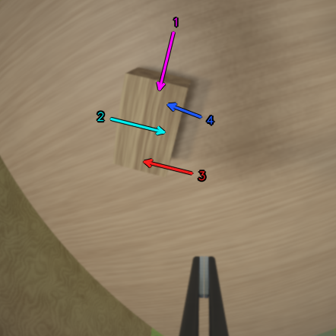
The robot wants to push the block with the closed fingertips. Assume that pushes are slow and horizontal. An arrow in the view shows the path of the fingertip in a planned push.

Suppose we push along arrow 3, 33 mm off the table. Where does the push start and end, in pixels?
From [191, 173] to [144, 161]

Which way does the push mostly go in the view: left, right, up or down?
left

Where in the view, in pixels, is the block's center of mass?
[150, 121]

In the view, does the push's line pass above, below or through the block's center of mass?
Below it

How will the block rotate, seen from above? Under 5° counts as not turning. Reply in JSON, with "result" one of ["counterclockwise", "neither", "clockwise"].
{"result": "clockwise"}
